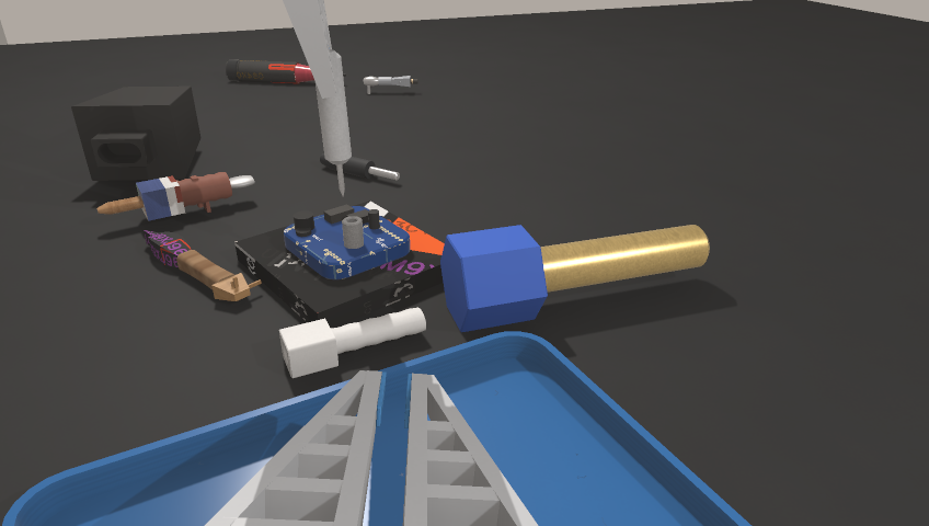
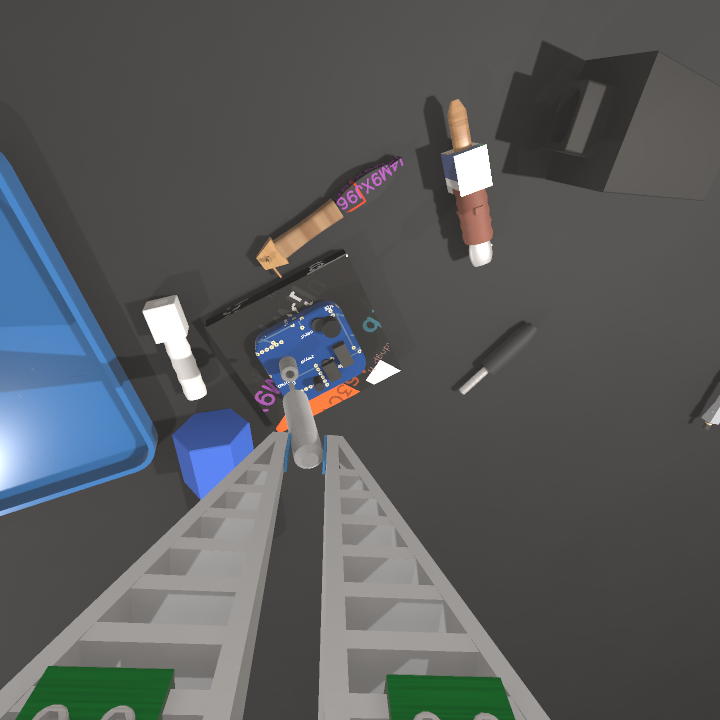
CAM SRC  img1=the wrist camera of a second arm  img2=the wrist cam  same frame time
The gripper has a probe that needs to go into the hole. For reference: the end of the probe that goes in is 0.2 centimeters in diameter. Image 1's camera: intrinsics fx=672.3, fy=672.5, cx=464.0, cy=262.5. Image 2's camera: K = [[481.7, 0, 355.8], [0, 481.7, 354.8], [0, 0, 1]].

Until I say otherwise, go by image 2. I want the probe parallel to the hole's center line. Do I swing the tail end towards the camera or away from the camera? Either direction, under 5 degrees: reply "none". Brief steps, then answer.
Tip at x=290, y=381
50 mm back along its center line: x=309, y=457
If it were straight, that would be at x=307, y=461
The difference has a component of 3.0 px towards the camera
At about 2.55 px/mm, that's 3.0 / 2.55 = 1.2 mm
Its tail end leans asin(1.2 / 50) = 1° that way, so its tip points away from the camera
Answer: none
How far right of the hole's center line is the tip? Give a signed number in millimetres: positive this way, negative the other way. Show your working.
Tip at x=290, y=381, hole at x=289, y=374
Gap along the axis ≈ 10.1 mm
Pushed straight in, it lands at x=288, y=369
Its miss has a component of 0.7 px left
Scale that way ≈ 2.42 px/mm
Offset = 0.7 / 2.42 = 0.3 mm
Answer: -0.3
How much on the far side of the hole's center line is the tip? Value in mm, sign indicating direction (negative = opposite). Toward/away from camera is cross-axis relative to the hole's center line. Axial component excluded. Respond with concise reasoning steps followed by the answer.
Image 2: tip at x=290, y=381, hole at x=289, y=374
Image 1: tip at x=343, y=196, hole at x=351, y=220
Let g be the gap along the axis, d the offset away from image 2's camera, and s the offset to the right in image 2
s ≈ -0.3 mm
In image 2 it looks 2.7 mm out along the axis: 0.49 g + 0.87 d = 2.7
In image 1 it looks 8.7 mm out along the axis: 0.9 g + 0.09 d + 0.42 s = 8.7
Solving: g = 10.1 mm, d = -2.6 mm
Answer: -2.6
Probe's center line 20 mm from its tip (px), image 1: x=336, y=143
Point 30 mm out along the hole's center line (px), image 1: x=345, y=142
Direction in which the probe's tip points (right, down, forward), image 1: [0.02, 0.88, 0.48]
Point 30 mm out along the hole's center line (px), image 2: x=298, y=414
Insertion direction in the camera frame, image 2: [-0.22, -0.44, 0.87]
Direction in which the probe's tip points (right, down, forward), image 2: [-0.24, -0.42, 0.88]
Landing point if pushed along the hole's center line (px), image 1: x=345, y=221
